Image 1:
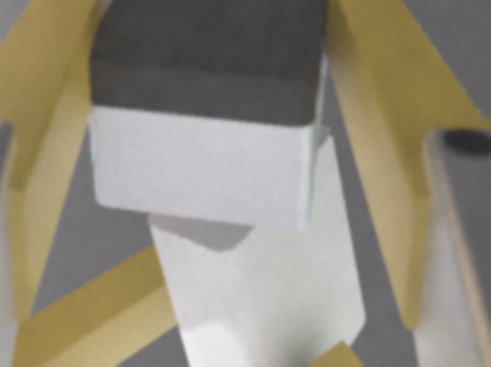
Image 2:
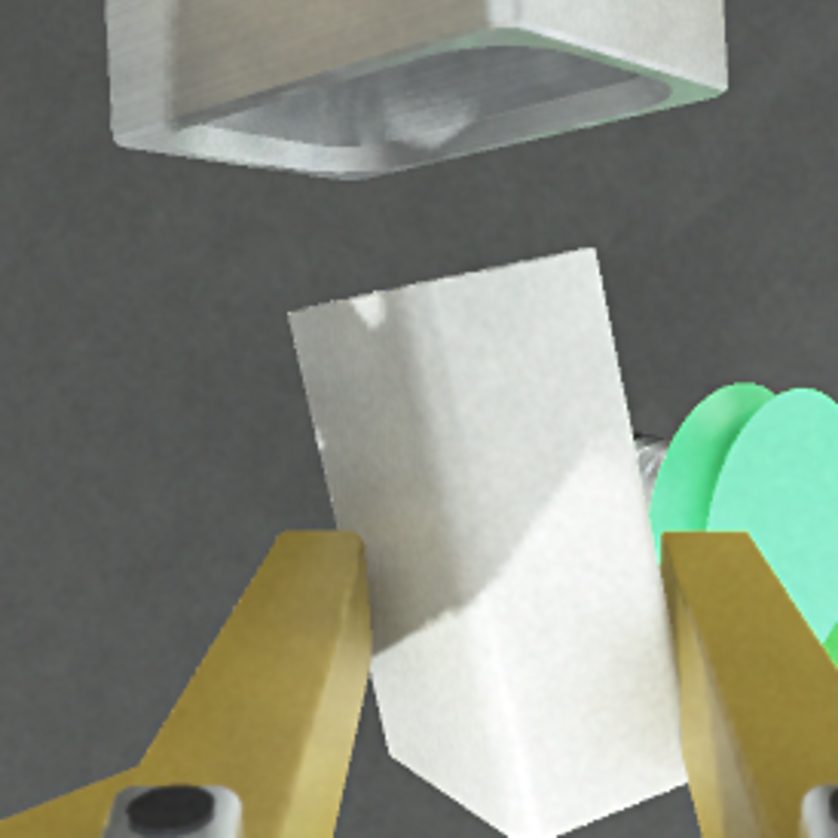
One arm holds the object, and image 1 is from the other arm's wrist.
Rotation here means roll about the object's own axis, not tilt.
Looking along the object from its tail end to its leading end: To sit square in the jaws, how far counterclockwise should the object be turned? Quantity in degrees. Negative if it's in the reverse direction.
25
